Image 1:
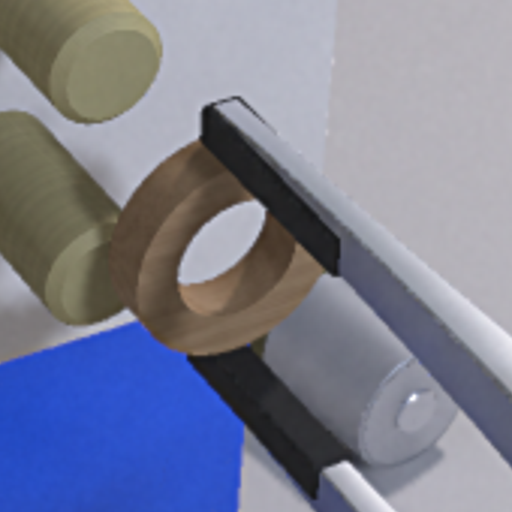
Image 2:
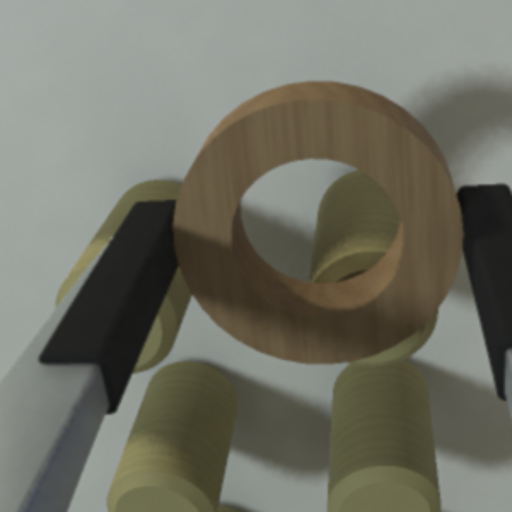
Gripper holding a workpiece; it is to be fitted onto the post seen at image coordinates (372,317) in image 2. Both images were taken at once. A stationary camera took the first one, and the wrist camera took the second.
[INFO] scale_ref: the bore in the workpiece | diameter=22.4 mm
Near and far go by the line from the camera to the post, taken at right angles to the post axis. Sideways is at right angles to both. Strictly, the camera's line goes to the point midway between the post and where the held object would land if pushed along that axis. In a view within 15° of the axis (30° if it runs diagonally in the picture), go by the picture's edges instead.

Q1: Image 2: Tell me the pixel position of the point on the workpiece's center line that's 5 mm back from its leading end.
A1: [318, 226]
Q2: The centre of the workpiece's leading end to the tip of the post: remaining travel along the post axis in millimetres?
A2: 2 mm
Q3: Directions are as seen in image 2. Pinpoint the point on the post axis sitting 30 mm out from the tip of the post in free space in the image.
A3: [374, 441]
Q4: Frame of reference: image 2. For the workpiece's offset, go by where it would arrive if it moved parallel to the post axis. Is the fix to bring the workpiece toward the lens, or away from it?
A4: Away from the lens, 17 mm.
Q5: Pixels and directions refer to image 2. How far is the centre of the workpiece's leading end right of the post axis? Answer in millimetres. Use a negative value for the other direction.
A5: -8
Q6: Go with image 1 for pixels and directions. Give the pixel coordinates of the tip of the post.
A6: [105, 282]
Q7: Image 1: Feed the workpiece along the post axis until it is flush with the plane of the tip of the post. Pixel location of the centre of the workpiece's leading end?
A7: [202, 221]
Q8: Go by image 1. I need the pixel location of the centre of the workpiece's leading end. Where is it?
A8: [207, 226]
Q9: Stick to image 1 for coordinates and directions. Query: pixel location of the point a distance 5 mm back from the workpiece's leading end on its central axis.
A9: [223, 243]
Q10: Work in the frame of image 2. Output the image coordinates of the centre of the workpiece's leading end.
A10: [320, 211]
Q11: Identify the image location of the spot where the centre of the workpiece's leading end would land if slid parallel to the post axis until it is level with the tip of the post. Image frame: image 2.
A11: [321, 207]
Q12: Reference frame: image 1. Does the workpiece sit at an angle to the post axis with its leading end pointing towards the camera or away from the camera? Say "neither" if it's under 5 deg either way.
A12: neither
